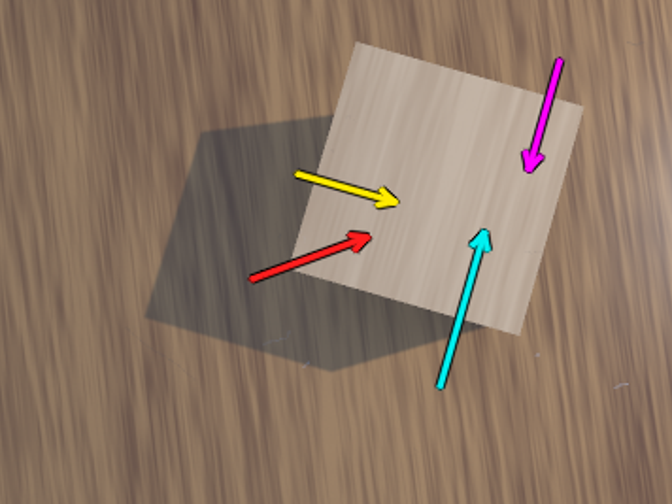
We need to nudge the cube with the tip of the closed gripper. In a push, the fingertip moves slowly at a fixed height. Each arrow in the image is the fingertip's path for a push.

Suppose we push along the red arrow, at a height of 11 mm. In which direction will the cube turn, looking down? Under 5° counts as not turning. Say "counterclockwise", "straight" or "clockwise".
counterclockwise
